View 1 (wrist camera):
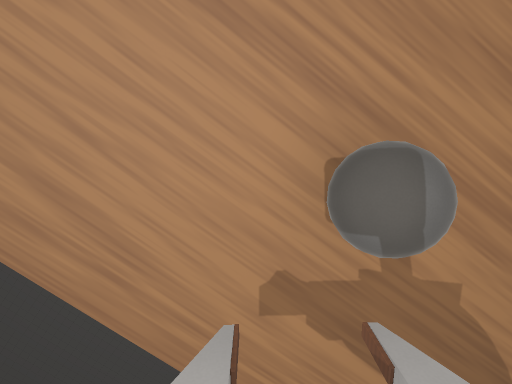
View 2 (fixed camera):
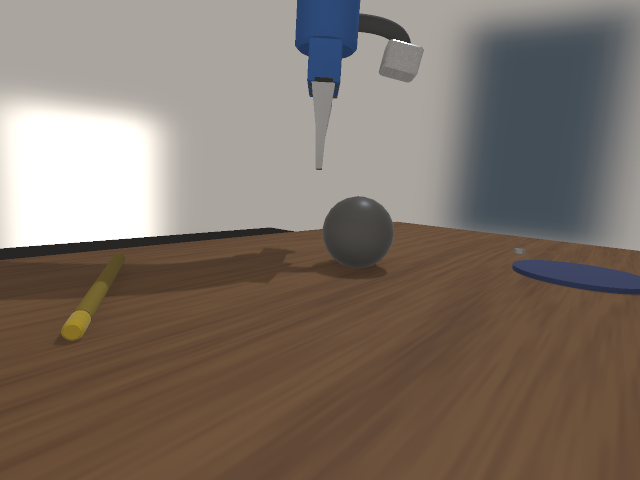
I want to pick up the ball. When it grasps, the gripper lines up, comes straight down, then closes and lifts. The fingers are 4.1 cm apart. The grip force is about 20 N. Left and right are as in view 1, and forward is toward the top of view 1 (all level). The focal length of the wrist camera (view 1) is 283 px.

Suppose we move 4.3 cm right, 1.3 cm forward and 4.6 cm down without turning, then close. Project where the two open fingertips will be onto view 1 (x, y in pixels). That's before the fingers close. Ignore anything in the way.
(331, 242) and (415, 241)

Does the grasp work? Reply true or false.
false
